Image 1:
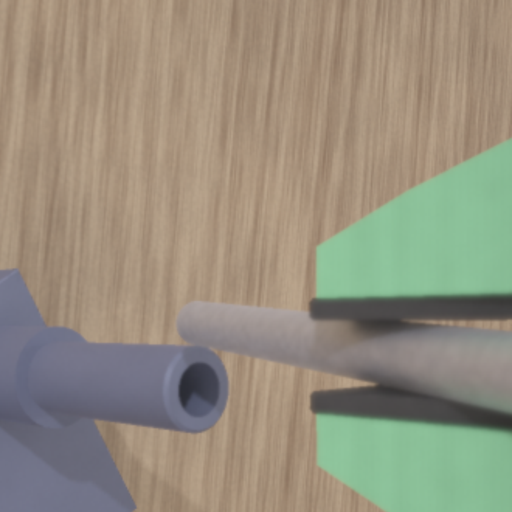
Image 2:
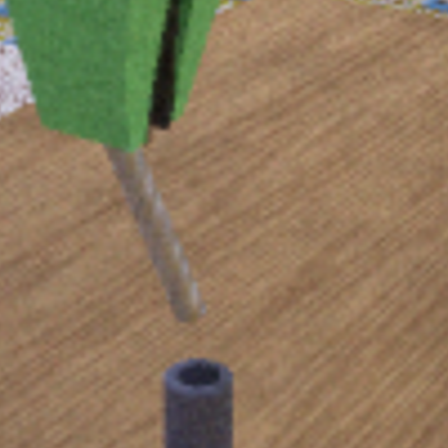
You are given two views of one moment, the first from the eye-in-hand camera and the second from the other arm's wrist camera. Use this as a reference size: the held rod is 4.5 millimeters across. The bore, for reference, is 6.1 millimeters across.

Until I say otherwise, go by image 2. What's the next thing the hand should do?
Tilt the held rod's tail end 20 degrees to the right and 7 degrees toward the viewer, pivoting on its leading end. Shift the held rod 0.0008 m to the right and 0.0087 m toward the viewer. Then guide it straight in.
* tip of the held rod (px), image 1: (197, 322)
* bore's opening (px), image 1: (199, 389)
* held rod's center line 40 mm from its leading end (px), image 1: (451, 362)
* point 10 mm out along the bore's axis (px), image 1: (269, 395)
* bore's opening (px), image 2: (198, 375)
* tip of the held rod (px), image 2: (191, 315)
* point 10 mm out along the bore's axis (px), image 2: (197, 310)
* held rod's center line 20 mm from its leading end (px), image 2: (138, 187)
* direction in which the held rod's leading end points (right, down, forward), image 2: [0.40, 0.84, 0.36]
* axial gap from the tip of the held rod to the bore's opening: 0.0046 m
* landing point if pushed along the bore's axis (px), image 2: (192, 343)
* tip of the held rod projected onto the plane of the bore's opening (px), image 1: (166, 322)

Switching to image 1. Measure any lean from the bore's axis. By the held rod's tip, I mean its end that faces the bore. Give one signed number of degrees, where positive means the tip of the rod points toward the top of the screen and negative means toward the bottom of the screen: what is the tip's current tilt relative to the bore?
5

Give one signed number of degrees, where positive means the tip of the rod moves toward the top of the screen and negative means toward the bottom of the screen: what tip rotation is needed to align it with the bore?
-5

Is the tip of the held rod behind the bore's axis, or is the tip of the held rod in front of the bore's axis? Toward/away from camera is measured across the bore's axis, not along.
in front

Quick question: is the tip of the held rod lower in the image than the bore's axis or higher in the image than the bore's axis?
higher

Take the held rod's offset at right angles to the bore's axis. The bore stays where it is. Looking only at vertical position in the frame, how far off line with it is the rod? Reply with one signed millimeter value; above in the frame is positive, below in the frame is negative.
+7.1 mm
